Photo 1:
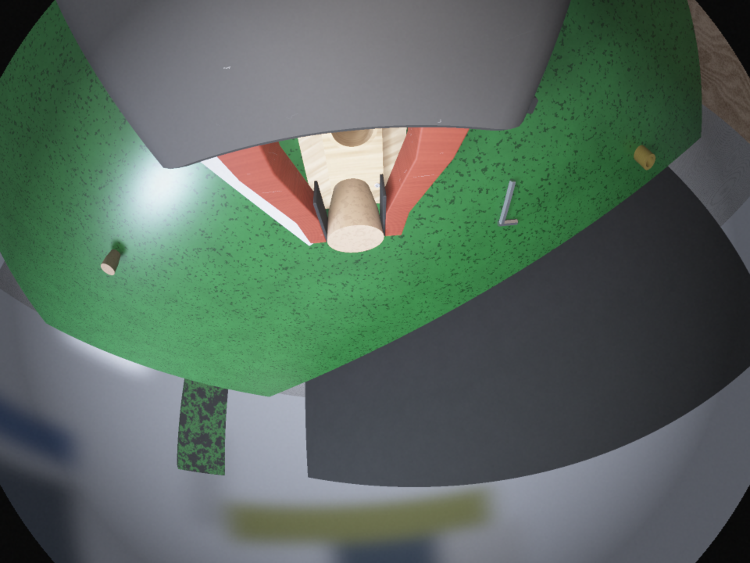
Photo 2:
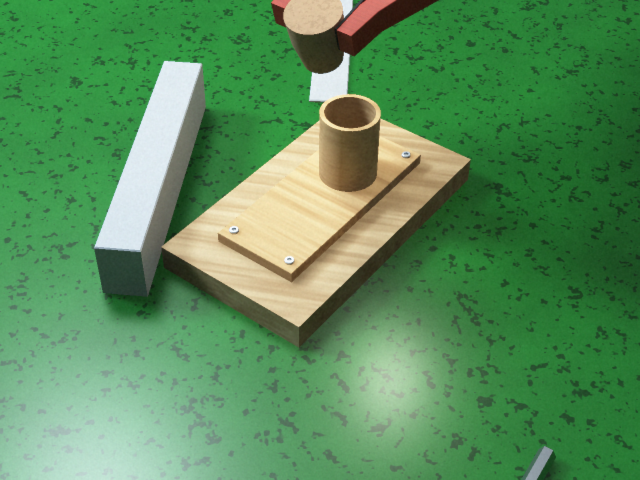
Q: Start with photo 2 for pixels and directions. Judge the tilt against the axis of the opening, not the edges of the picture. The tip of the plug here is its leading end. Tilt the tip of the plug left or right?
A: Left
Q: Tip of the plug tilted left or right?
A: Right
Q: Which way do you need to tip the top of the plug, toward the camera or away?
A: away
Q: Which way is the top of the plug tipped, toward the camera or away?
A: toward
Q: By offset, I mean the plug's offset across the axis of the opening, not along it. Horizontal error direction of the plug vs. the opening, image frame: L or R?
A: L
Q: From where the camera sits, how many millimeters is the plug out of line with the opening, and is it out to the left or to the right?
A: 13 mm, to the left
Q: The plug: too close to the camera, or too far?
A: Too close
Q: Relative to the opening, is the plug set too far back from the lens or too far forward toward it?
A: Too far forward toward the lens, 13 mm.
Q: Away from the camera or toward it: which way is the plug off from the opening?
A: toward
